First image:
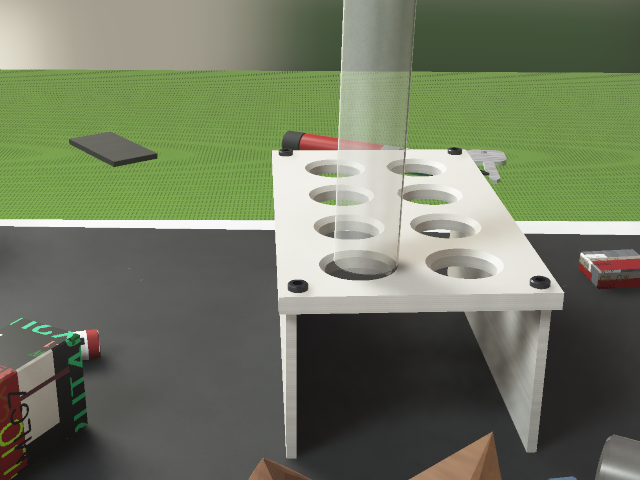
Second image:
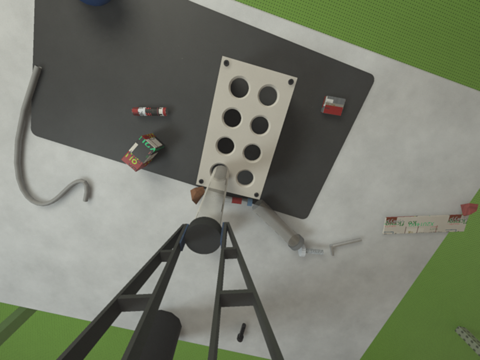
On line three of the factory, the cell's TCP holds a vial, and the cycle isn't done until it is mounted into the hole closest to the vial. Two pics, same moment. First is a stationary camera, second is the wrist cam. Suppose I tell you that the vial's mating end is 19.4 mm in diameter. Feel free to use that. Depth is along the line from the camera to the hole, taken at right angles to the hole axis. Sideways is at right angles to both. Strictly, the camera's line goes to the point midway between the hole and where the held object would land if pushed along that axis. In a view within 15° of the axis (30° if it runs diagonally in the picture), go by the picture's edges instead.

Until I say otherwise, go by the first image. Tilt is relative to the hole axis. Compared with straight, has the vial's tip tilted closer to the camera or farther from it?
Farther from the camera.
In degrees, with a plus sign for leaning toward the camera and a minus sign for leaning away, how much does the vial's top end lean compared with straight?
+3°
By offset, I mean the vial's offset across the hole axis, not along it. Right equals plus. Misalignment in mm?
2.3 mm
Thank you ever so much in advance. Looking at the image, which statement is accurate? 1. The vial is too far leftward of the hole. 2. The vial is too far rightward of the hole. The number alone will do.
2
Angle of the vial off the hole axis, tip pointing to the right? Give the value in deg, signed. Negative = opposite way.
-1
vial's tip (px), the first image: [365, 262]
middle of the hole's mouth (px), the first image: [358, 264]
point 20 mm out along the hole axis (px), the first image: [359, 201]
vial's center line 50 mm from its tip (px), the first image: [374, 101]
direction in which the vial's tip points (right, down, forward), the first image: [-0.03, 0.91, 0.42]
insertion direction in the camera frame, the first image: [-0.01, 0.93, 0.37]
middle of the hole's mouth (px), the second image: [219, 172]
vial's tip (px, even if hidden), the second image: [221, 172]
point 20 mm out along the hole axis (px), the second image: [217, 177]
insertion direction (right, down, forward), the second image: [0.00, -0.30, 0.95]
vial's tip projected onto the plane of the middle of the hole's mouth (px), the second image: [221, 172]
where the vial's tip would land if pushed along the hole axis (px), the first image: [365, 264]
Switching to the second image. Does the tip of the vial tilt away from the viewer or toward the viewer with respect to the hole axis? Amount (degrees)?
toward, 3°
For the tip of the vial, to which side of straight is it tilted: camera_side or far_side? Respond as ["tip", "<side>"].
["tip", "camera_side"]
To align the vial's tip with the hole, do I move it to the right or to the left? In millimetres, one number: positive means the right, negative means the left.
-2.3
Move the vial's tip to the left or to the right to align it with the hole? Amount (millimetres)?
left, 2.3 mm
